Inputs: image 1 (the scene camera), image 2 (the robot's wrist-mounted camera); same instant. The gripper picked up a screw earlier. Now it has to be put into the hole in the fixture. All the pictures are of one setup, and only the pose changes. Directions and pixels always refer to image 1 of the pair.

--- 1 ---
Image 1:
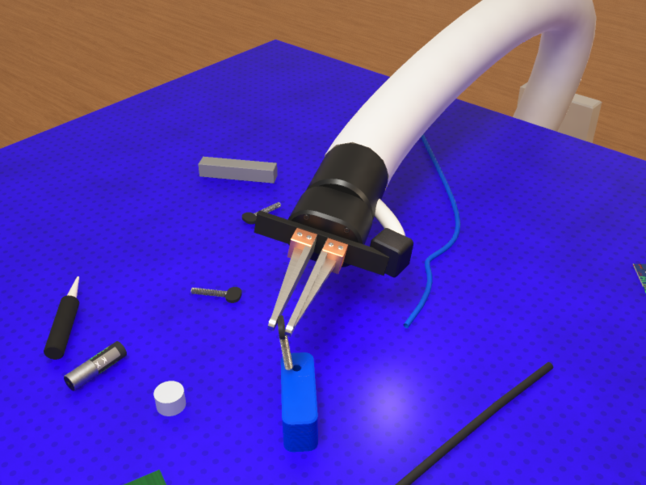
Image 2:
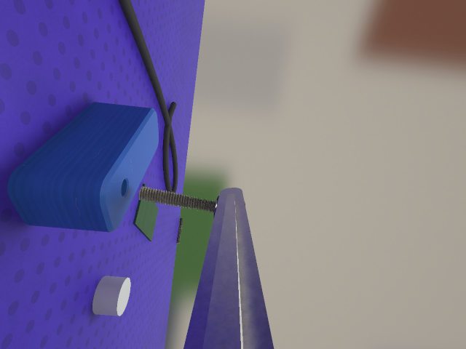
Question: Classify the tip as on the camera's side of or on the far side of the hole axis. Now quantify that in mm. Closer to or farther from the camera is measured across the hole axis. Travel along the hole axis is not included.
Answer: 3.7 mm to the camera's side
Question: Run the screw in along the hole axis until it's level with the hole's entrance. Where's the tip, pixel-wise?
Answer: (289, 371)

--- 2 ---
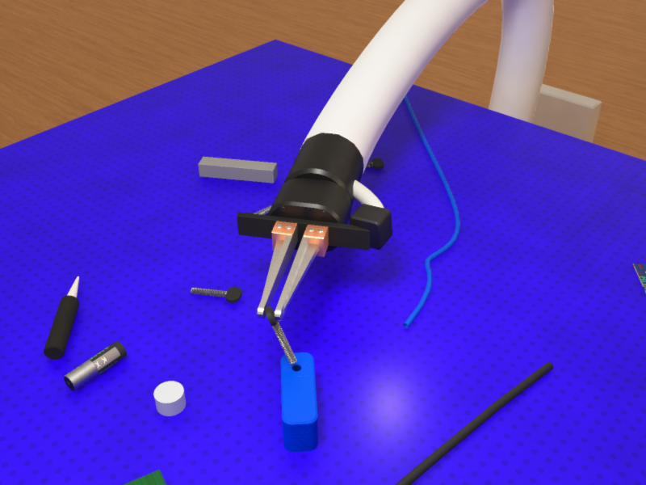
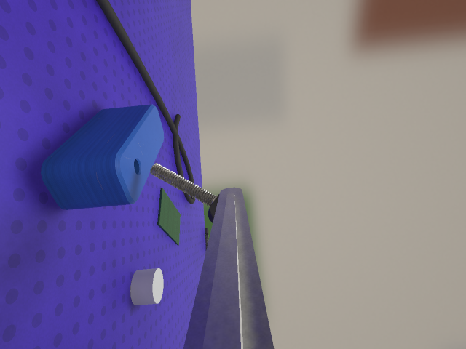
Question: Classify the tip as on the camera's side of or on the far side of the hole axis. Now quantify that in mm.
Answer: 0.9 mm to the camera's side
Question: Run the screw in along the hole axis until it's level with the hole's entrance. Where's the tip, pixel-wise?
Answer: (293, 368)
